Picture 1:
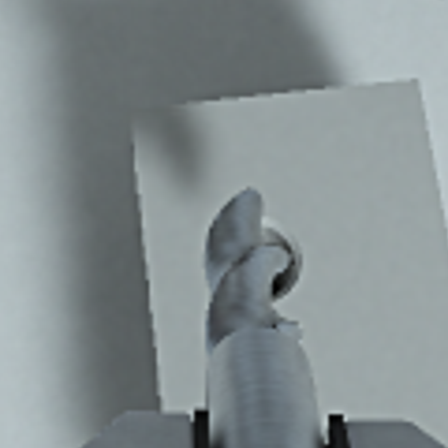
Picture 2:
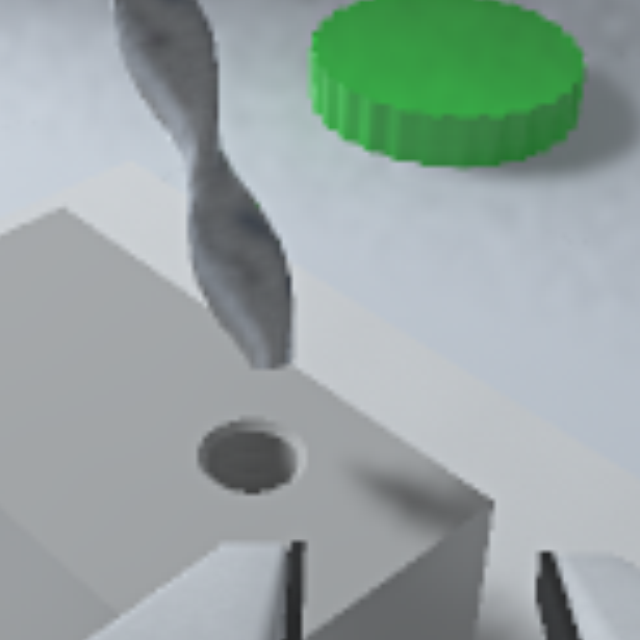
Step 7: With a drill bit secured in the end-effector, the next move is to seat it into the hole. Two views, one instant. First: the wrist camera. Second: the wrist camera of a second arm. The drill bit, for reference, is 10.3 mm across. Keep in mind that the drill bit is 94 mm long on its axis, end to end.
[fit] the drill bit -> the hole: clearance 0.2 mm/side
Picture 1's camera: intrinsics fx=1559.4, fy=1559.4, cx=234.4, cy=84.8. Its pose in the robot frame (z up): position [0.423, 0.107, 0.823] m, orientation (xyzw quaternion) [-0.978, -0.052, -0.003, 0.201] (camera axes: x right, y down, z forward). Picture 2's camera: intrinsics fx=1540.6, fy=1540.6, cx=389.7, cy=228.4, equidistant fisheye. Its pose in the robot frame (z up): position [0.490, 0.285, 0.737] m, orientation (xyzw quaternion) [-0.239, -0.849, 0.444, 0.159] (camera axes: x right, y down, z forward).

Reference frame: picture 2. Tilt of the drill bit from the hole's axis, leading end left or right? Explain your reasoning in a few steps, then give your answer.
Leading end at (272,361)
30 mm back along its center line: (186,104)
If it were straight, that would be at (276,127)
The difference has a component of 93.9 px left
At about 9.54 px/mm, that's 93.9 / 9.54 = 9.8 mm
Its upper end leans asin(9.8 / 30) = 19° that way, so its leading end points right
Final answer: Right

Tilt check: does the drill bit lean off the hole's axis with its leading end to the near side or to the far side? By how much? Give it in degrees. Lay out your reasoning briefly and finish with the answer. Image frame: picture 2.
If it were straight, the drill bit would be seen about 51° from end-on
It's seen about 80° from end-on
Its upper end leans 80 - 51 = 29° to the far side, so its leading end points to the near side
Final answer: Near side, 29°

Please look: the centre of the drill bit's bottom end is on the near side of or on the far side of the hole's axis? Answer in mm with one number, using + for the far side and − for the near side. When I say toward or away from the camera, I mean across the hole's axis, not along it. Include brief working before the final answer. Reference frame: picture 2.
Picture 2: leading end at (272,361), hole at (252,455)
Picture 1: leading end at (242,225), hole at (255,259)
Let g be the gap along the axis, d the offset away from picture 2's camera, and s the offset to the right in picture 2
s ≈ 2.1 mm
In picture 2 it looks 10.4 mm out along the axis: 0.74 g + 0.67 d - 0.01 s = 10.4
In picture 1 it looks 4.2 mm out along the axis: 0.29 g - 0.85 d + 0.45 s = 4.2
Solving: g = 13.4 mm, d = 0.7 mm
Final answer: 0.7

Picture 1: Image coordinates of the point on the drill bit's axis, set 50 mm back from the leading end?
(257,367)

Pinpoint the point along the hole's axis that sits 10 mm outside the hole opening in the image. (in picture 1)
(258,237)

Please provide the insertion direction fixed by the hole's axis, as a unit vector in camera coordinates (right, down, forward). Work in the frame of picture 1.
[-0.03, 0.39, 0.92]

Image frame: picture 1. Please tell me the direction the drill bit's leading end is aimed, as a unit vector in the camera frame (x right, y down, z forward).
[-0.02, -0.19, 0.98]

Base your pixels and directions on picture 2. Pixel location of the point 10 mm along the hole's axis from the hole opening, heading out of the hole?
(252,389)

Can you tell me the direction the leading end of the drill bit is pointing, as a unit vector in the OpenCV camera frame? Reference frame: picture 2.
[0.31, 0.95, 0.11]

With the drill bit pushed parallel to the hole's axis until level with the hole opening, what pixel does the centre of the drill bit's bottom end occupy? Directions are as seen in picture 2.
(270,451)

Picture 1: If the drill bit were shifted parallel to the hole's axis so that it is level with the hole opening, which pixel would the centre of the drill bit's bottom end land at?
(239,255)
